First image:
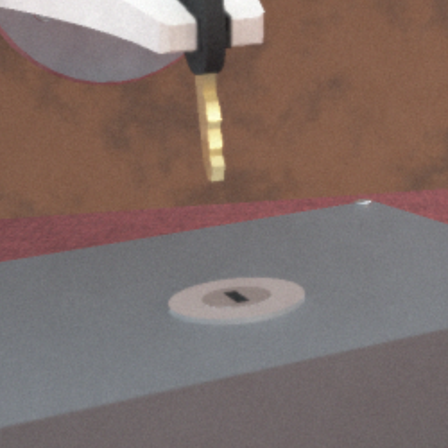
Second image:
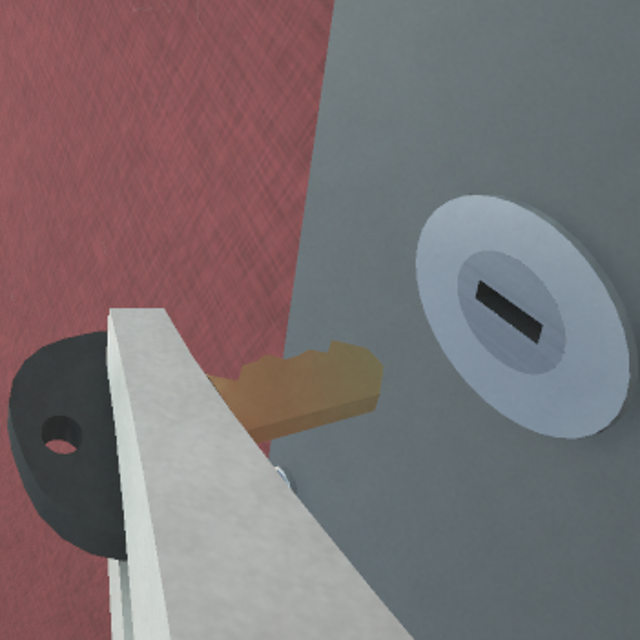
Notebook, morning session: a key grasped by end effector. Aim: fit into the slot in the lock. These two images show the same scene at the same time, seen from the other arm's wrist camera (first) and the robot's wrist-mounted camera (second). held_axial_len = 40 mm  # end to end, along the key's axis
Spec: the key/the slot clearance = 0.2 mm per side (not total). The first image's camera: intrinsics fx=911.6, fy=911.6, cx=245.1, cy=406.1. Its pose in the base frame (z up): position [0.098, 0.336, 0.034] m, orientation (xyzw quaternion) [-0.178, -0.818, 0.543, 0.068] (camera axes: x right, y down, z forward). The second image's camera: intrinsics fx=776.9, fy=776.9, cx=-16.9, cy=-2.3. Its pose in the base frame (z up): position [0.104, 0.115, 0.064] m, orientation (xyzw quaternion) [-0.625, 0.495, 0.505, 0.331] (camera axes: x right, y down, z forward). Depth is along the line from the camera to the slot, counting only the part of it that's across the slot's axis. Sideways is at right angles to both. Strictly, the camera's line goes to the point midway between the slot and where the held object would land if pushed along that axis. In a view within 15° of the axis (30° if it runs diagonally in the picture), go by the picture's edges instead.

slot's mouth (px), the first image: (236, 296)
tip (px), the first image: (215, 179)
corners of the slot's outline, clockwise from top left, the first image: (222, 293), (235, 290), (250, 300), (237, 303)
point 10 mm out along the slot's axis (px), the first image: (231, 247)
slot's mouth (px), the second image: (507, 310)
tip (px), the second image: (373, 365)
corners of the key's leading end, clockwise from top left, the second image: (367, 348), (383, 365), (378, 382), (362, 364)
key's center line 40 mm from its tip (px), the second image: (21, 456)
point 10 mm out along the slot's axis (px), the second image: (441, 327)
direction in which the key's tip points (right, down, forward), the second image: [0.96, -0.09, 0.27]
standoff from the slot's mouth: 23 mm
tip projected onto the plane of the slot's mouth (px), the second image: (534, 323)
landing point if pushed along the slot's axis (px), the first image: (226, 293)

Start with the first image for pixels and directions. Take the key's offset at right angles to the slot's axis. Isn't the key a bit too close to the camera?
No

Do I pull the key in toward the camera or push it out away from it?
Pull it in toward the camera, 3 mm.

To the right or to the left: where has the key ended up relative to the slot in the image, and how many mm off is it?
To the left, 2 mm

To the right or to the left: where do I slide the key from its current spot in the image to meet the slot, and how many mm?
To the right, 2 mm

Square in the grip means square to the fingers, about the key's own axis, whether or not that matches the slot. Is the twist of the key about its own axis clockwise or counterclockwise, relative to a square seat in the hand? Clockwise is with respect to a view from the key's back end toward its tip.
clockwise

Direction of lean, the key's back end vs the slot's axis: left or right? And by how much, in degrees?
0.0°

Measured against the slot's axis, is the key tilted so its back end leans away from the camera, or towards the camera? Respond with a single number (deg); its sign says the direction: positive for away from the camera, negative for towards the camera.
0.0

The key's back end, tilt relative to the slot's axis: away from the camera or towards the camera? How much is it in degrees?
0.0°

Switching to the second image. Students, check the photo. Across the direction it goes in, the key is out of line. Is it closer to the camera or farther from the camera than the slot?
Closer

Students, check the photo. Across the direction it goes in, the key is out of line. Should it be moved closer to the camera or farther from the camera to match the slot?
Farther
